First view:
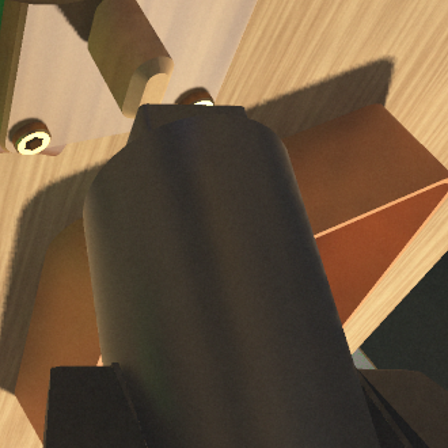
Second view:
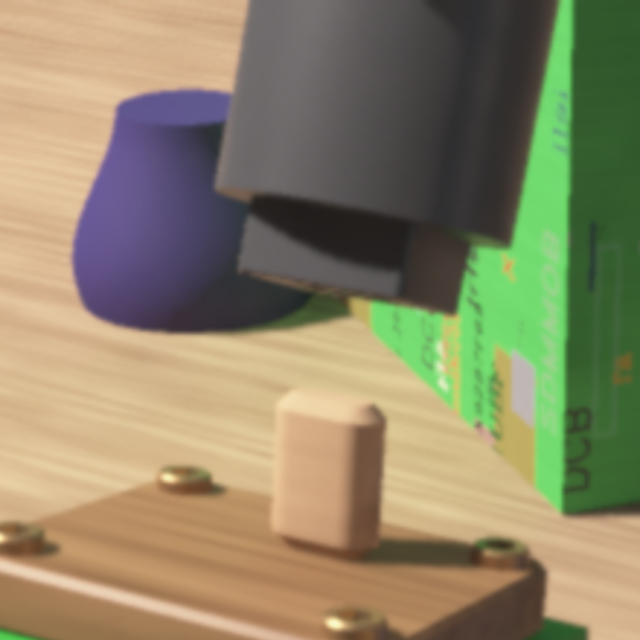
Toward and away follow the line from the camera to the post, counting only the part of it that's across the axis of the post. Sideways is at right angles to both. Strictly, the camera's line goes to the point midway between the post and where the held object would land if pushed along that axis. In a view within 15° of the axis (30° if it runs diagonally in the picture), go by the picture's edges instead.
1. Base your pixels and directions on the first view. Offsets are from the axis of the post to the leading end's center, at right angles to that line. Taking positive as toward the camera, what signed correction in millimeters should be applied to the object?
-1.2 mm
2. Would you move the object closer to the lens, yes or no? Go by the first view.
No
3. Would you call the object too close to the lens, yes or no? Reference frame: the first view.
Yes
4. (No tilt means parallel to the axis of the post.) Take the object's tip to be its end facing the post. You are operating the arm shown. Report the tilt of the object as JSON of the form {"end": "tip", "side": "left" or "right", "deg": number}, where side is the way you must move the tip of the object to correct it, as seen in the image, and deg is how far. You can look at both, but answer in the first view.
{"end": "tip", "side": "left", "deg": 13}
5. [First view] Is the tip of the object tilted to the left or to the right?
The tip is tilted to the right.
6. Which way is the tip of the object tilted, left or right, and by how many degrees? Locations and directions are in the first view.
Right, 13 degrees
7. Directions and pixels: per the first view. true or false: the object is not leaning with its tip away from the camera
false
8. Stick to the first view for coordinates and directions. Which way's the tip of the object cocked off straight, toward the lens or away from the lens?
Away
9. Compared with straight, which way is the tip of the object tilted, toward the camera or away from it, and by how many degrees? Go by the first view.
Away from the camera, 8°
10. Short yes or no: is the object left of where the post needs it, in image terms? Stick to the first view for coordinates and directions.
Yes
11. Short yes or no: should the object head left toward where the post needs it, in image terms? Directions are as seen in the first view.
No
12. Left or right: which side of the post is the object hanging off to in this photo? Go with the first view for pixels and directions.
left
